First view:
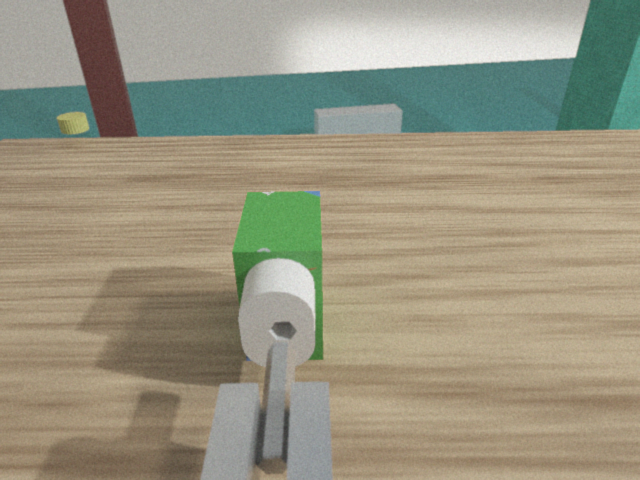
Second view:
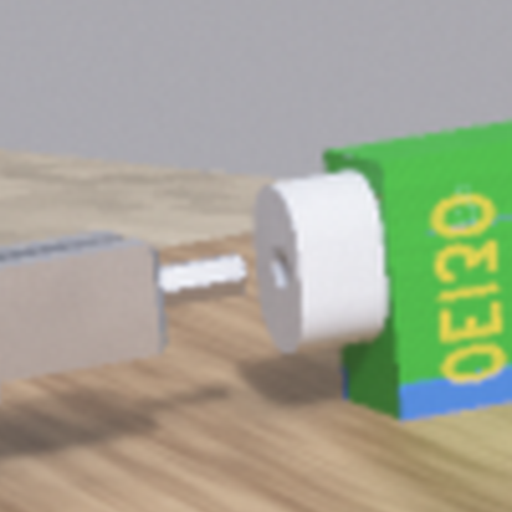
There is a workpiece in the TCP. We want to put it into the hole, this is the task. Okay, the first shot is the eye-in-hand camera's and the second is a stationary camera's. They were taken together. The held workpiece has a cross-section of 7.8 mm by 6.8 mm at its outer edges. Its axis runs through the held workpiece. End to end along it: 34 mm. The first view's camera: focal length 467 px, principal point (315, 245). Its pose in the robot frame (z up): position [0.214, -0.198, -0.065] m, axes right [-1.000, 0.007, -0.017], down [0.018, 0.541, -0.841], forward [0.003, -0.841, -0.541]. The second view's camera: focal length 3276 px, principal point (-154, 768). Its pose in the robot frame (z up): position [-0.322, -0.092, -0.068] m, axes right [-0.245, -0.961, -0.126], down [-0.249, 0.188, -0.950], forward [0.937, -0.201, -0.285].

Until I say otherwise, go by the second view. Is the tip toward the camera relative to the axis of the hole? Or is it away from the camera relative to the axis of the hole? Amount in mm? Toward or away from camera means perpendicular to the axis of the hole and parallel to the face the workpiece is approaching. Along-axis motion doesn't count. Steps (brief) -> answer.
The second view: tip at (240, 273), hole at (280, 267)
The first view: tip at (281, 349), hole at (283, 330)
Let g be the gap along the axis, d the offset away from the second view's camera, and s the offset downward in the second view
s ≈ -0.1 mm
In the second view it looks 7.1 mm out along the axis: 0.94 g + 0.35 d = 7.1
In the first view it looks 0.0 mm across the axis (right is positive): -0.96 d + 0.27 s = 0.0
Solving: g = 7.6 mm, d = 0.0 mm
Answer: 0.0 mm
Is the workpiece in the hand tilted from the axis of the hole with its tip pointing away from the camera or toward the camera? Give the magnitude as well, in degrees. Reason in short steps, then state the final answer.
If it were straight, the workpiece would be seen about 70° from end-on
It's seen about 70° from end-on
Its back end leans 70 - 70 = 0°
Answer: 0°
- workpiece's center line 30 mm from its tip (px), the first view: (274, 449)
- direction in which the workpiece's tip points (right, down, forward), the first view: [-0.01, -0.54, 0.84]
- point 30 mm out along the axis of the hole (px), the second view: (120, 294)
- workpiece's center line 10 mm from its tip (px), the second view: (187, 282)
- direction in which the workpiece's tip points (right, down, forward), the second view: [0.96, -0.19, 0.20]
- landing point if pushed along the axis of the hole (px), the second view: (280, 267)
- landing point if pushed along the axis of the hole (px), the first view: (283, 330)
